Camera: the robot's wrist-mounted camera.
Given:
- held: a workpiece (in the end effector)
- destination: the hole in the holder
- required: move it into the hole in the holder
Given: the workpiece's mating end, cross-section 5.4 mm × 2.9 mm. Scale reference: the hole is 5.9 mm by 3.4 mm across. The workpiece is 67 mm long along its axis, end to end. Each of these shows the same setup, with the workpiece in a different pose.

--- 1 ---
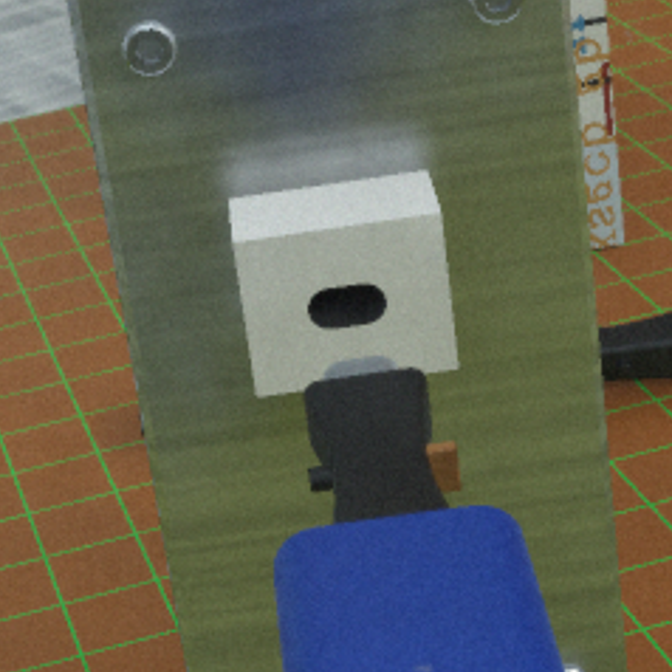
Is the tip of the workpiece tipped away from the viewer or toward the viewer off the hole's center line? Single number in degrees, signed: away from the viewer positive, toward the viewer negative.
0
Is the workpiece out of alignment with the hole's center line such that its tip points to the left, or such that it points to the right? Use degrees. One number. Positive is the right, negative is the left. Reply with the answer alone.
0
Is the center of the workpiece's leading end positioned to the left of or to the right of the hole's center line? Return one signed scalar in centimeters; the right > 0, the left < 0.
0.00

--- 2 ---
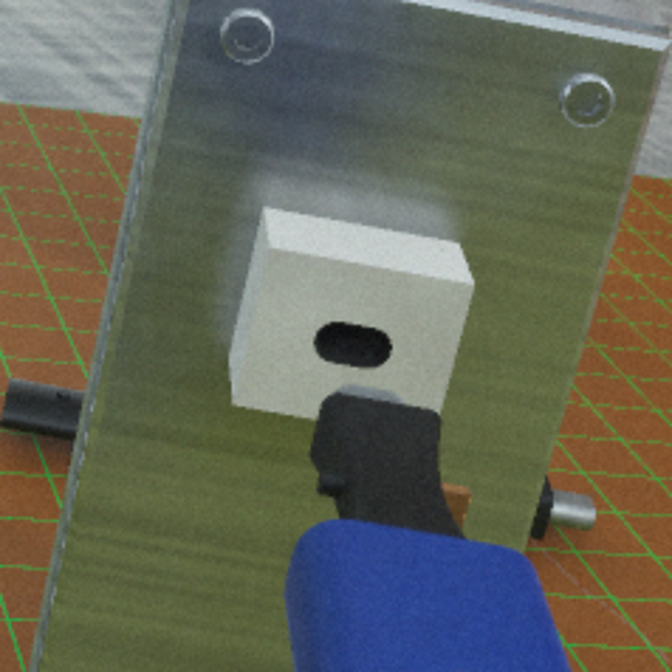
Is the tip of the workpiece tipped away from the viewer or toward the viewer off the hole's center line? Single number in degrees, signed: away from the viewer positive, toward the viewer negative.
0
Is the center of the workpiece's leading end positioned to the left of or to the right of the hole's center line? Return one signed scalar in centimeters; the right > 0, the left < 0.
0.00
